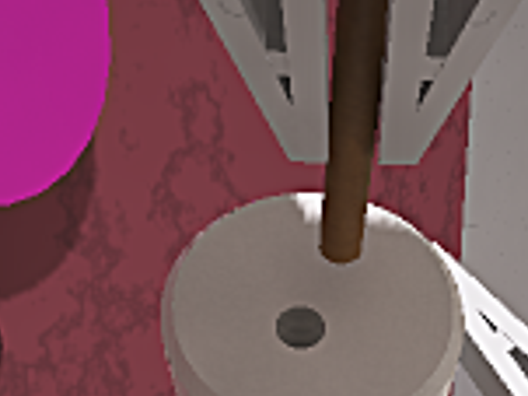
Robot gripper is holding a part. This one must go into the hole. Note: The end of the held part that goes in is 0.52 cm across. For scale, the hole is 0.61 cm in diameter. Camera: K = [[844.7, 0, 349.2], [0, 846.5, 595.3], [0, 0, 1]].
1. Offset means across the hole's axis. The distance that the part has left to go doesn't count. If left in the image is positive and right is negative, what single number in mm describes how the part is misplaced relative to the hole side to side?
-5 mm
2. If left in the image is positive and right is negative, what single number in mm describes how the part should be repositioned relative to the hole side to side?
+5 mm
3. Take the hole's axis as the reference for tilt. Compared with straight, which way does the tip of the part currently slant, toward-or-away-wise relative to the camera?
Toward the camera
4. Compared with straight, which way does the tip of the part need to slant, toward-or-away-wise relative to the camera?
Away from the camera
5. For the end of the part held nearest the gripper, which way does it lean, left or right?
right
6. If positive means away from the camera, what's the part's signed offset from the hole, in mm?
+9 mm
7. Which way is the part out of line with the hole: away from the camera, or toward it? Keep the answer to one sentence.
It is out of line away from the camera.
